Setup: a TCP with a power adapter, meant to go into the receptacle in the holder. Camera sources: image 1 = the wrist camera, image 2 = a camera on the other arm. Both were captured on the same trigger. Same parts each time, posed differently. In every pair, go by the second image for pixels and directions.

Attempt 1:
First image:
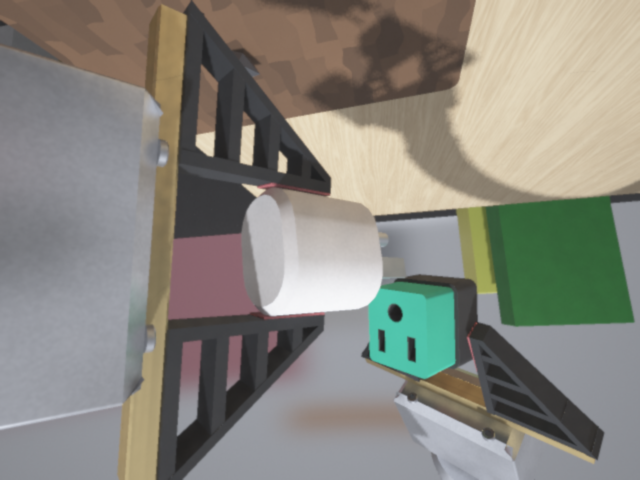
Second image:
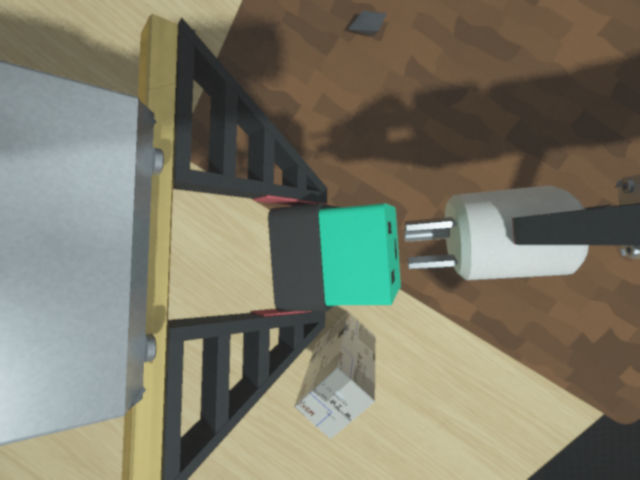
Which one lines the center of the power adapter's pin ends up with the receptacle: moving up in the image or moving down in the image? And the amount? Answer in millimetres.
3.0 mm down
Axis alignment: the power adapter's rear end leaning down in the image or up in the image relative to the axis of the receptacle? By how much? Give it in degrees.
1° up
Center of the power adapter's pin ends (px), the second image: [405, 239]
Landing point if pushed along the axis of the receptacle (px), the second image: [400, 240]

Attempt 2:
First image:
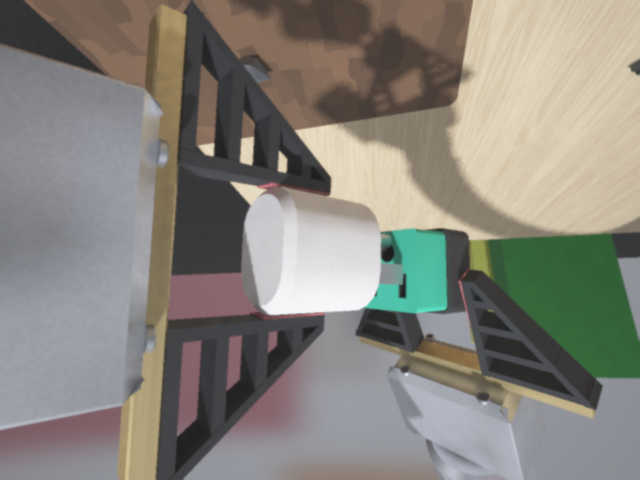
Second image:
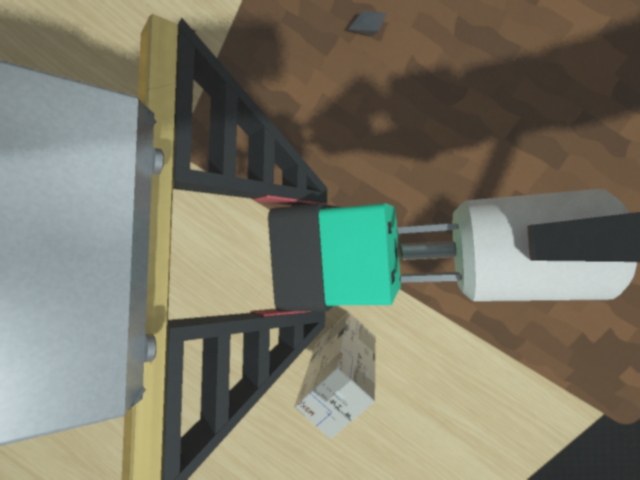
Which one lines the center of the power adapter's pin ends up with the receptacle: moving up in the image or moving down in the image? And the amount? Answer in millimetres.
0.7 mm up
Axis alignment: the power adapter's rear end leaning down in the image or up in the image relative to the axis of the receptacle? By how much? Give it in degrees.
0°
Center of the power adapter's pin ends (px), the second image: [400, 253]
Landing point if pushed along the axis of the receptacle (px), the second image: [395, 253]

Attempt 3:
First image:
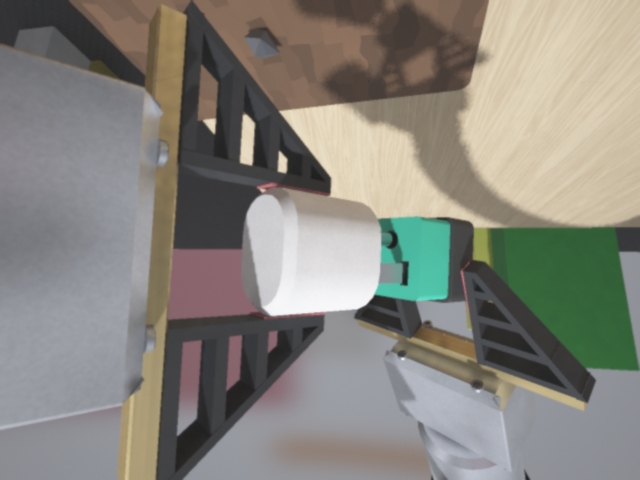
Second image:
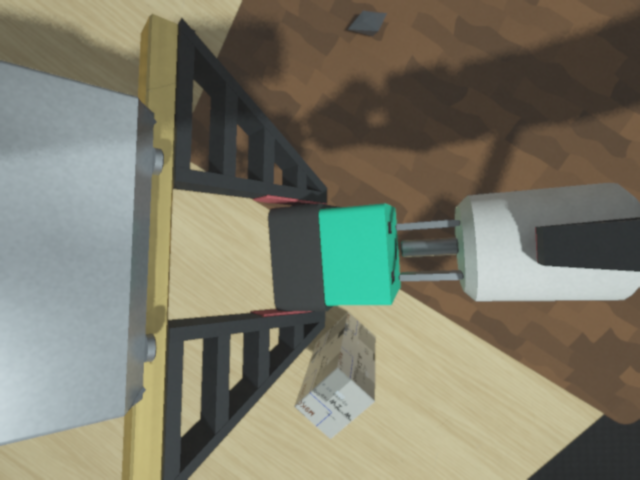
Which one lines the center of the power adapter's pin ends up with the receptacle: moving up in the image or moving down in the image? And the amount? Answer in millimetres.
0.0 mm
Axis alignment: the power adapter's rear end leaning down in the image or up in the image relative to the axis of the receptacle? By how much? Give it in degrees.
0°
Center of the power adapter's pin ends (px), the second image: [399, 250]
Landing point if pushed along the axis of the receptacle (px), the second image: [393, 250]
